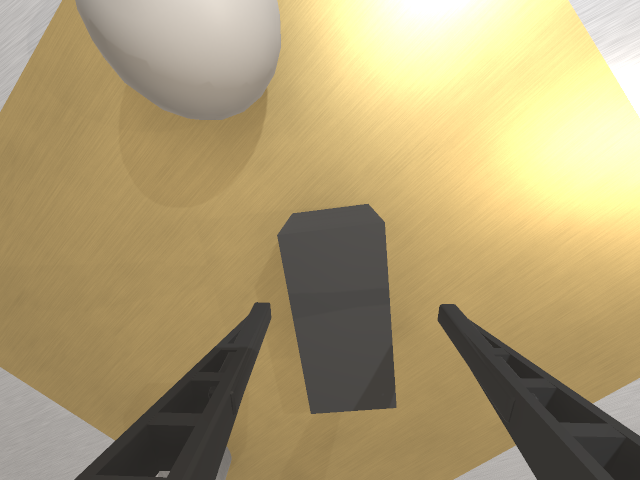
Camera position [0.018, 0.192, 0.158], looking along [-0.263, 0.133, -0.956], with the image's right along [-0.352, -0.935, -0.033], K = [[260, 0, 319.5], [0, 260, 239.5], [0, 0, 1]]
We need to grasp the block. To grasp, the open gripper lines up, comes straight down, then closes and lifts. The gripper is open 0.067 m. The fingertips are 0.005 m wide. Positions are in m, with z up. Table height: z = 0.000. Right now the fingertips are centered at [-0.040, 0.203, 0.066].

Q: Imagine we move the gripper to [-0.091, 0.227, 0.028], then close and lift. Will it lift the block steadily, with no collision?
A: Yes.

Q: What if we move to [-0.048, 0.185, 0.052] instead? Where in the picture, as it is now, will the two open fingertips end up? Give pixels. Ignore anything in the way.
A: [320, 296] and [469, 297]

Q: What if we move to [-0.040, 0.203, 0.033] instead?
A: [283, 276] and [412, 277]
